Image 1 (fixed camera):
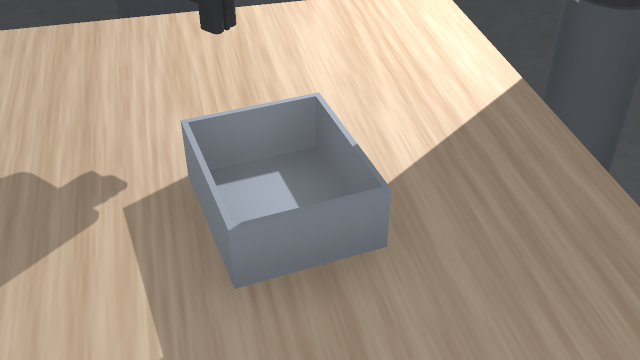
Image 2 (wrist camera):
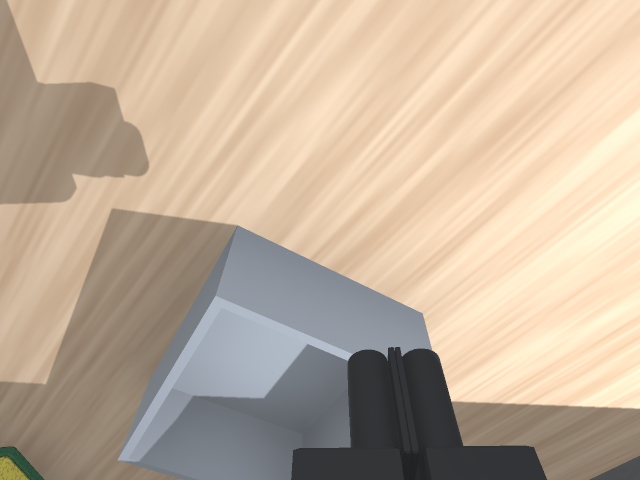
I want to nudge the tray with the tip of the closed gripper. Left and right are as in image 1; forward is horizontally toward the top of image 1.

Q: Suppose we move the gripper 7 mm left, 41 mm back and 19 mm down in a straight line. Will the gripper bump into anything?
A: No
